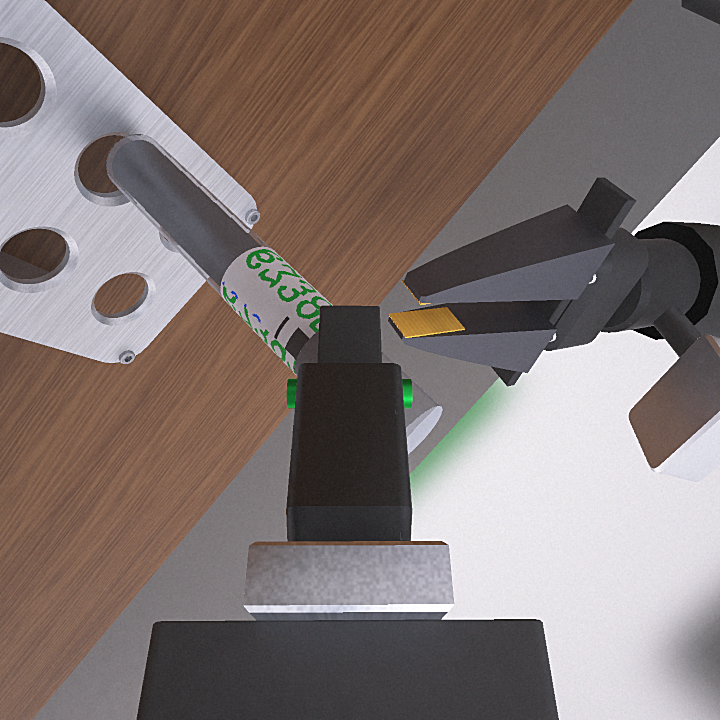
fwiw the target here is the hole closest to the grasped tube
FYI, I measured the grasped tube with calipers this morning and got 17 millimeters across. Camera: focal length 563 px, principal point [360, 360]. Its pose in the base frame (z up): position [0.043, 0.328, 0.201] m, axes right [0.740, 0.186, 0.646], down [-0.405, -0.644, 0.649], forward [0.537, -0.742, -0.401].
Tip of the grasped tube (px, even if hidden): [133, 161]
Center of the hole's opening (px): [115, 170]
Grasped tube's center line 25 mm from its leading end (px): [180, 207]
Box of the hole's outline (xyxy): [81, 138, 147, 200]
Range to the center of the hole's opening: 19.0 cm
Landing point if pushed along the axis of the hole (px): [121, 148]
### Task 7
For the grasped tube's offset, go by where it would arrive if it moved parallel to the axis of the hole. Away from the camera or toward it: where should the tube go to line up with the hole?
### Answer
Away from it
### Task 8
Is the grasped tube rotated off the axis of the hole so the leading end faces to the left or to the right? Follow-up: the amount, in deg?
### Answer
1 degree left
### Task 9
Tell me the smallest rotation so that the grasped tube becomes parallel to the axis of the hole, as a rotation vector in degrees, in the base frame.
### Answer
[0, -1, 0]
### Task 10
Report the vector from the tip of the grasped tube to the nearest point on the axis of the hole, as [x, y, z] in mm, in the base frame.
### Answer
[-2.8, -6.5, 0.0]
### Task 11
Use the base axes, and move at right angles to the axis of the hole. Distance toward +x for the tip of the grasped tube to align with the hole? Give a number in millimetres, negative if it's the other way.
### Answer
-2.8
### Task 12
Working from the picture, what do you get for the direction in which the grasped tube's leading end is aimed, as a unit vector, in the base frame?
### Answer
[-0.02, -0.01, -1.00]
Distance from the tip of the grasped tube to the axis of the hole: 7.1 mm
